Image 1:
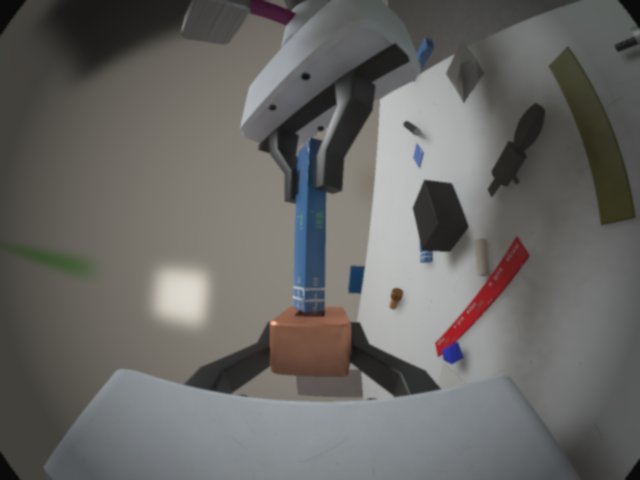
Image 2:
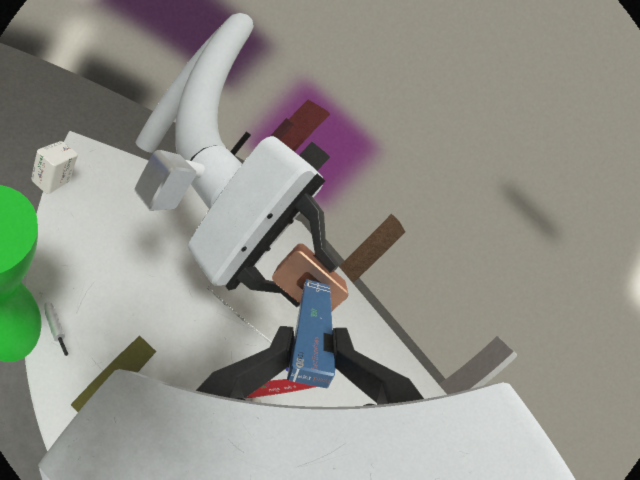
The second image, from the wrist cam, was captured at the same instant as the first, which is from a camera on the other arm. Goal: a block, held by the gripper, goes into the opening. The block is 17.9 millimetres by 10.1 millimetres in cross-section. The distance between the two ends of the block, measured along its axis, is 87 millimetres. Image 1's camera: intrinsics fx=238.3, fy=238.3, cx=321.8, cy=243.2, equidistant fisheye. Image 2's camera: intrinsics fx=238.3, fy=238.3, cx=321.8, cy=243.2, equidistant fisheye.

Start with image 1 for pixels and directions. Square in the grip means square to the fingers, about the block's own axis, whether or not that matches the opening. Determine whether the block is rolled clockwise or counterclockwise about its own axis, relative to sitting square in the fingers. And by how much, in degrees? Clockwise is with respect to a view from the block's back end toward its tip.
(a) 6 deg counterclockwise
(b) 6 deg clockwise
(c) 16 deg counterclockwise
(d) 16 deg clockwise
d
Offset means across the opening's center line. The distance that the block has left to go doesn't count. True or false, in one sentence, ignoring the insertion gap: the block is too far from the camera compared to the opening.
True, it is too far from the camera.
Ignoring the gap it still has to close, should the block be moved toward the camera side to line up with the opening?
Yes
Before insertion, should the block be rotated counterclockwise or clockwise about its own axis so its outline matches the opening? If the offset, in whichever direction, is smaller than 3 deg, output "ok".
Clockwise
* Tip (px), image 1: [308, 310]
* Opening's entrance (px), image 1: [310, 312]
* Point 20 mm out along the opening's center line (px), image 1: [311, 271]
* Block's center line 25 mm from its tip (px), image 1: [308, 259]
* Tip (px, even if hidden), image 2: [316, 287]
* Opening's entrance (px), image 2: [311, 286]
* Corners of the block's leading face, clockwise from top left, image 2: [306, 279], [328, 285], [325, 295], [303, 289]
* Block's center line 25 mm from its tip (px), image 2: [315, 304]
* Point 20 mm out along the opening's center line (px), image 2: [310, 299]
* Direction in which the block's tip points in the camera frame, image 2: [0.00, -0.26, 0.97]
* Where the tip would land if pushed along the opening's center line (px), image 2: [316, 287]
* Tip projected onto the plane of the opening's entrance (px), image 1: [308, 311]
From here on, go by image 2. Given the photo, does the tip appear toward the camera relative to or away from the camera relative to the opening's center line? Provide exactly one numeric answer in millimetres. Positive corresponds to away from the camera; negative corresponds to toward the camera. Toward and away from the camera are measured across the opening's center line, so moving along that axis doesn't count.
0.6
